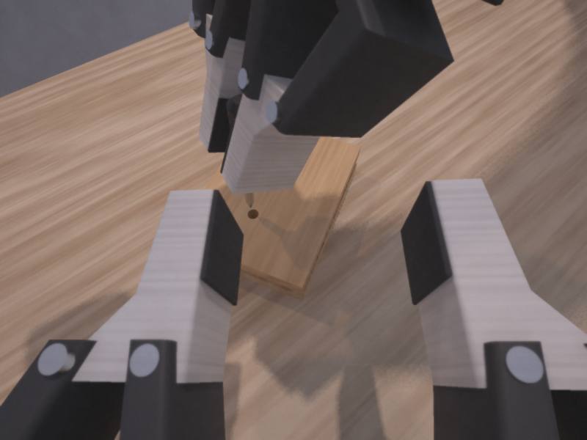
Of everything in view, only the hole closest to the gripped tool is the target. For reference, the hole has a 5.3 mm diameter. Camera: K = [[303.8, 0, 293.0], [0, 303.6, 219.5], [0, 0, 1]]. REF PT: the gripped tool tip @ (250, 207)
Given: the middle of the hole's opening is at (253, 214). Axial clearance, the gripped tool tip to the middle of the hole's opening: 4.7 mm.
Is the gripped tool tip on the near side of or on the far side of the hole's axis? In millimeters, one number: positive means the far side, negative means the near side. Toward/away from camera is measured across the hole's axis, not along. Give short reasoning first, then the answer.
Tip at (250, 207), hole at (253, 214)
Gap along the axis ≈ 4.7 mm
Pushed straight in, it lands at (252, 212)
Its miss has a component of 1.7 px to the far side
Scale that way ≈ 1.79 px/mm
Offset = 1.7 / 1.79 = 0.9 mm
Answer: 0.9
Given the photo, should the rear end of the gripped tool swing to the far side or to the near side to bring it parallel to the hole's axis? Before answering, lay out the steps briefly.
Tip at (250, 207)
50 mm back along its center line: (242, 126)
If it were straight, that would be at (226, 122)
The difference has a component of 7.1 px to the near side
At about 2.23 px/mm, that's 7.1 / 2.23 = 3.2 mm
Its rear end leans asin(3.2 / 50) = 4° that way, so its tip points to the far side
Answer: far side
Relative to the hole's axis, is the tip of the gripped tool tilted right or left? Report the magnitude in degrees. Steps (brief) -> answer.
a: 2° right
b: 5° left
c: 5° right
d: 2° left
Tip at (250, 207)
50 mm back along its center line: (242, 126)
If it were straight, that would be at (226, 122)
The difference has a component of 14.9 px right
At about 3.2 px/mm, that's 14.9 / 3.2 = 4.7 mm
Its rear end leans asin(4.7 / 50) = 5° that way, so its tip points left
Answer: b
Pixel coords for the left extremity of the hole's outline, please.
(247, 215)
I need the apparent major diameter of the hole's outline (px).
11 px
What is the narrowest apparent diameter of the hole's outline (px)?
9 px
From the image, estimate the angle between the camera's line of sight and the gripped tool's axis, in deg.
31°
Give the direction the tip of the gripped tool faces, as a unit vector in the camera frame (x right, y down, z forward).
[-0.08, 0.47, 0.88]
